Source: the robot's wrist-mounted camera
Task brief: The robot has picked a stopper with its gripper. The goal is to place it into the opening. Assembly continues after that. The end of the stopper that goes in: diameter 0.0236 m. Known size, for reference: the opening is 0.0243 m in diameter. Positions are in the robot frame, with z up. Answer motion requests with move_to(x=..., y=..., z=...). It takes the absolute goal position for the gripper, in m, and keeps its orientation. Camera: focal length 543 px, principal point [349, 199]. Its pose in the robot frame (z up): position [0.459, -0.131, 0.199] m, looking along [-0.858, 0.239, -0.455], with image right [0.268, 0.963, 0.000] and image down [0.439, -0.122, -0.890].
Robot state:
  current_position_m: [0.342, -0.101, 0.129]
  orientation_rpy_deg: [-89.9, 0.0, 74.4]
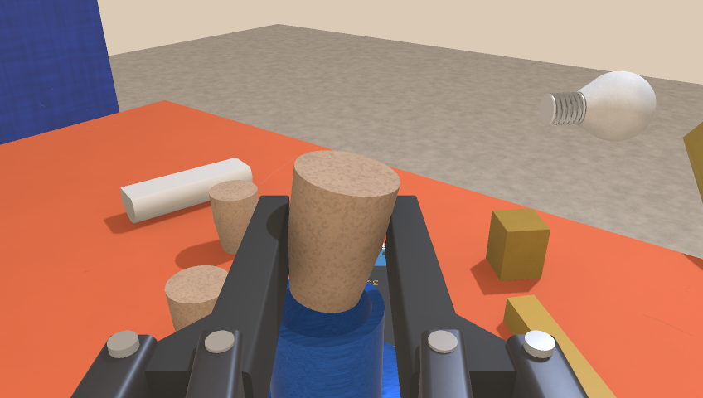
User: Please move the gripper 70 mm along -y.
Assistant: move_to(x=0.342, y=-0.171, z=0.129)

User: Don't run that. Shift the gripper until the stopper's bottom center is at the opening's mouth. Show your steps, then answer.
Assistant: Now at [0.342, -0.101, 0.129]
Move by [0.004, -0.001, -0.002]
x: 0.342 + 0.004 = 0.346
y: -0.101 - 0.001 = -0.102
z: 0.129 - 0.002 = 0.127
Answer: move_to(x=0.346, y=-0.102, z=0.127)
